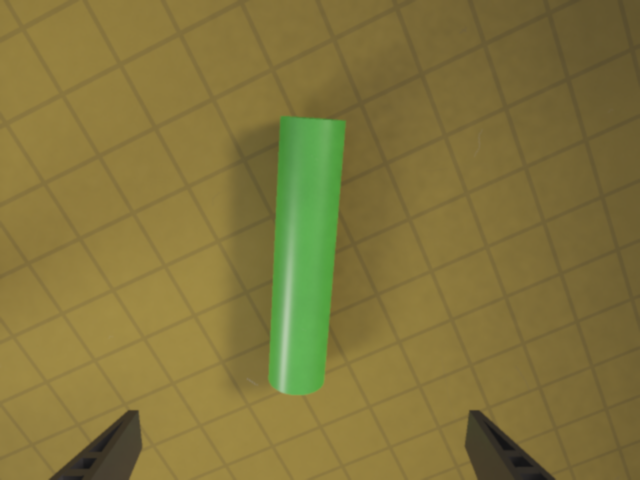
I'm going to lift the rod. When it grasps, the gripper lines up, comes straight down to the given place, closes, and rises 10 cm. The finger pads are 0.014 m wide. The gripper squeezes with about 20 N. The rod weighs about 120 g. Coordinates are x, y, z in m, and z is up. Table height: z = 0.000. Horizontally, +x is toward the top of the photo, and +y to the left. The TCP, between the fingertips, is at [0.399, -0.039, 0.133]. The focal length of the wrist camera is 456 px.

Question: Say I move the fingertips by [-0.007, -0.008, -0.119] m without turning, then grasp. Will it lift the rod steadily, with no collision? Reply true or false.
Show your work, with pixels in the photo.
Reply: Open fingertips: [227, 301] and [412, 302]
Their height above the table: 0.014 m
Way in: clear.
The fingers overlap it by 0.020 m from their tips.
Width at the pads: 0.034 m
Once gripped, the pads press on it head-on.
Weight: about 120 g
Center of mass: [304, 259], 0.027 m horizontally from the middle of where it's gripped
The pads can hold that.
Answer: true

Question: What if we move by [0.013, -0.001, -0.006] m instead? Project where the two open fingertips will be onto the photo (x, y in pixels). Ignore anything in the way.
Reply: [145, 384] and [467, 384]

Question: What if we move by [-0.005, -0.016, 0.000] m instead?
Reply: [190, 440] and [512, 439]

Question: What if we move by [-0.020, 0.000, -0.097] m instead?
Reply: [207, 339] and [404, 340]

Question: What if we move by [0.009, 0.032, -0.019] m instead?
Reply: [68, 372] and [366, 373]

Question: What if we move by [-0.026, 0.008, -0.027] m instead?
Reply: [152, 439] and [419, 438]

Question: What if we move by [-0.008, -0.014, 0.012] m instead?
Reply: [176, 476] and [522, 475]

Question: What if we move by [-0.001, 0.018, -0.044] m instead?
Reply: [134, 360] and [390, 361]
